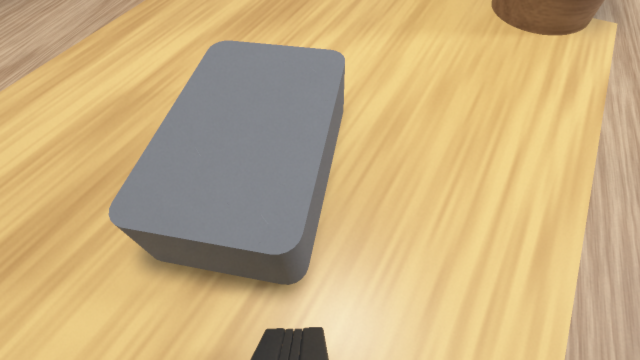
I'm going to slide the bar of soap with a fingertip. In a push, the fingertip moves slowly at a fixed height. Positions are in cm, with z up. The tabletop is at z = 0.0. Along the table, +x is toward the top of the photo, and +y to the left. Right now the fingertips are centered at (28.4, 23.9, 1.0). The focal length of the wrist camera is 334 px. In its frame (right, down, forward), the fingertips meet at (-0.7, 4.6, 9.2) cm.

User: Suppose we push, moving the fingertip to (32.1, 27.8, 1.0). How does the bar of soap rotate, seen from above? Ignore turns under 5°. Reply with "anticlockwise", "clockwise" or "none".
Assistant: clockwise

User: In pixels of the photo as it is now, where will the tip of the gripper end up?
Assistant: (186, 226)

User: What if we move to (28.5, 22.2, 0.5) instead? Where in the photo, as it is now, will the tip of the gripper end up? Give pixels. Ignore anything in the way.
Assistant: (356, 343)
